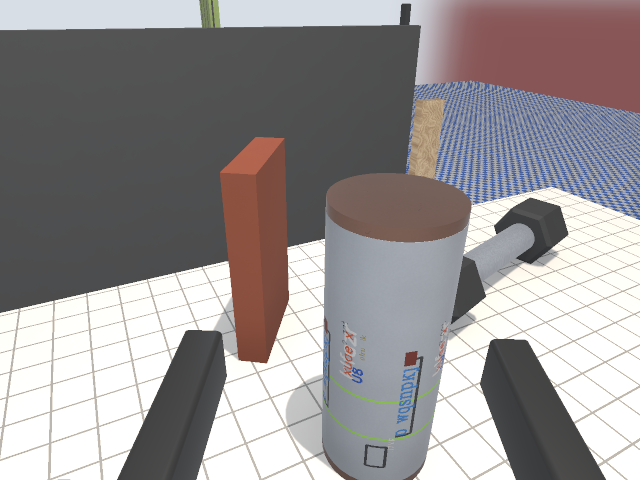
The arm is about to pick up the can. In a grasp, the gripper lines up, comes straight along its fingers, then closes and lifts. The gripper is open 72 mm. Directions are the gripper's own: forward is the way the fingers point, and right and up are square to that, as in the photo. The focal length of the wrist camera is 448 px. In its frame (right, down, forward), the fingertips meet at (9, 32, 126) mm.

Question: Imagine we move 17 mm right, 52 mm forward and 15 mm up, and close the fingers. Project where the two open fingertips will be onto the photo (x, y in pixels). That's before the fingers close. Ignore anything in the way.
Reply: (298, 223) and (495, 228)

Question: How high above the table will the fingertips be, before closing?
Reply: 125 mm

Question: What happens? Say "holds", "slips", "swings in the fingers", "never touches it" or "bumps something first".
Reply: holds
